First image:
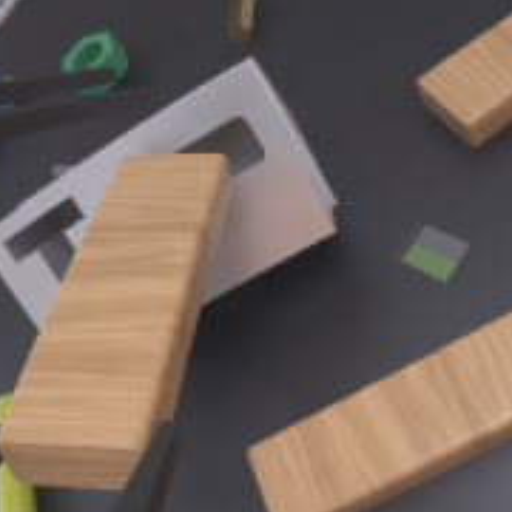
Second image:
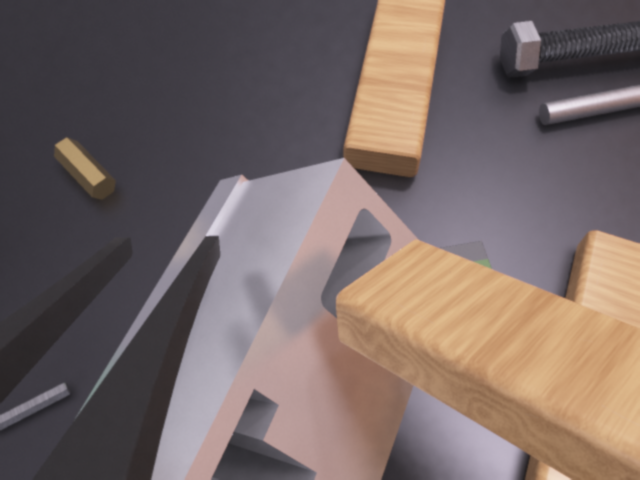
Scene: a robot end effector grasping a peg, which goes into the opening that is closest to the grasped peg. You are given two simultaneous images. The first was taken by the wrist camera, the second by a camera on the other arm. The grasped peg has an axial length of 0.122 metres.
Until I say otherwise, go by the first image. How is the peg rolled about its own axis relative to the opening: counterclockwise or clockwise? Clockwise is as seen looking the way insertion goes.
Clockwise
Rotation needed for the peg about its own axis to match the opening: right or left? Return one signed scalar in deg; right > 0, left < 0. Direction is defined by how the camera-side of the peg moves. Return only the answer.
-28
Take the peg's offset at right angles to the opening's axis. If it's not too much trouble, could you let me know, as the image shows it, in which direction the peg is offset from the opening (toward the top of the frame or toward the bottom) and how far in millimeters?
Toward the bottom of the frame, 2.4 mm
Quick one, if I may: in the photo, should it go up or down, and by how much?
Up, 2.4 mm
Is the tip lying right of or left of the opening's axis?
Left
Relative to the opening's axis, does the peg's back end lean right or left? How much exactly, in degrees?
5° left
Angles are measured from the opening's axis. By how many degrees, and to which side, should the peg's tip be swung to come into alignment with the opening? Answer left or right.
5 degrees, left
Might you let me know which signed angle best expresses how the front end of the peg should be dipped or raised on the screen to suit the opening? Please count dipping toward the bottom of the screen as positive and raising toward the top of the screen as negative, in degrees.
+23°
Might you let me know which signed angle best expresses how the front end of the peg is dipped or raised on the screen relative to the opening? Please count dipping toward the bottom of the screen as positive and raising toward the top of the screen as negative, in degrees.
-23°
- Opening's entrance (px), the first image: (210, 161)
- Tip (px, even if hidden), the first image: (176, 175)
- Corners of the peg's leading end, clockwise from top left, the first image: (123, 157), (224, 154), (229, 194), (131, 196)
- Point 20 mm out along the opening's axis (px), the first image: (203, 170)
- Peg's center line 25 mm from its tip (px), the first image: (160, 217)
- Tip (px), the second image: (378, 288)
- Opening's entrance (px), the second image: (358, 267)
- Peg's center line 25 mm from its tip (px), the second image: (451, 323)
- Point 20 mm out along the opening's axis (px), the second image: (408, 265)
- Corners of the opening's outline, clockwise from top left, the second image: (362, 203), (394, 237), (354, 333), (317, 302)
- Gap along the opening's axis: 1.49 cm
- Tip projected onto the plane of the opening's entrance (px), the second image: (341, 288)
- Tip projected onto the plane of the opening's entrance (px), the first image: (182, 168)
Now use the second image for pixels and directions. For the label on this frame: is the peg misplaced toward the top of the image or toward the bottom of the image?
Bottom
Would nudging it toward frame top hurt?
No
